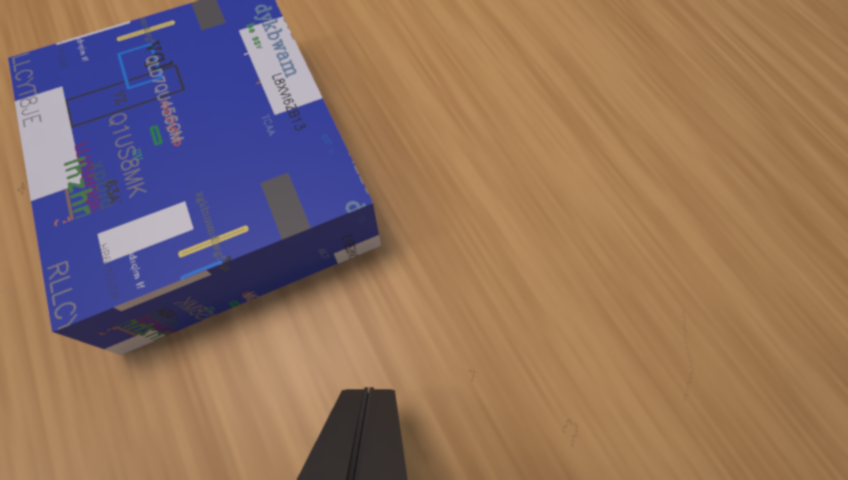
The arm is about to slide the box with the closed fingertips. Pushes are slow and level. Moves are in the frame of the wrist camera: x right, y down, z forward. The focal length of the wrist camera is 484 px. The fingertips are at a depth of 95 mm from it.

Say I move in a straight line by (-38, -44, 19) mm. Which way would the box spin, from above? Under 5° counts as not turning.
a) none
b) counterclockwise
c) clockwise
a

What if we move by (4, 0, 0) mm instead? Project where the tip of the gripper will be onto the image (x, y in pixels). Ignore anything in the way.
(391, 399)

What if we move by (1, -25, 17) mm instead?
(383, 266)
